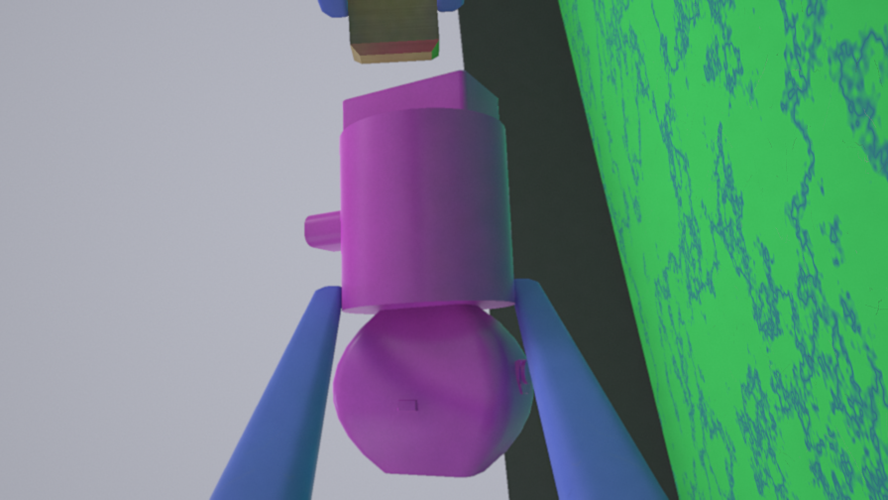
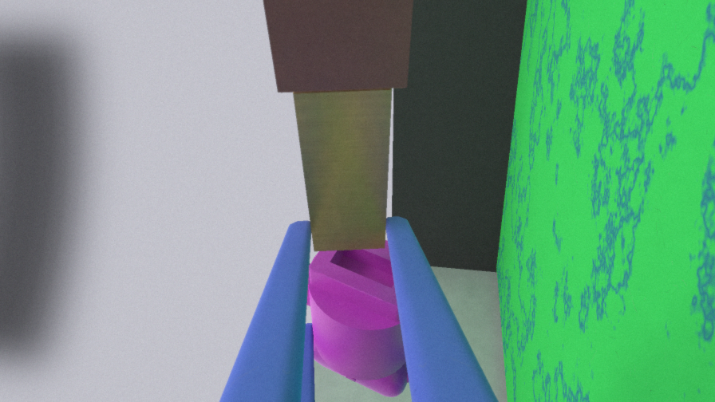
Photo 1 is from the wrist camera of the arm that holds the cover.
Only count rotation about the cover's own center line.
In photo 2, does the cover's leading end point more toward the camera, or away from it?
toward
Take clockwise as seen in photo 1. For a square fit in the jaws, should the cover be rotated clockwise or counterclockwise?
clockwise
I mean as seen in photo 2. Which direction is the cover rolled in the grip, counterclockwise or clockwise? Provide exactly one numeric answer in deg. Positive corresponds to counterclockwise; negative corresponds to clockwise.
-28.6
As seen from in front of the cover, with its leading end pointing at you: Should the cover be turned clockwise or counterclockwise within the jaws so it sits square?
counterclockwise
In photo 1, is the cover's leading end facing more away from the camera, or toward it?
away
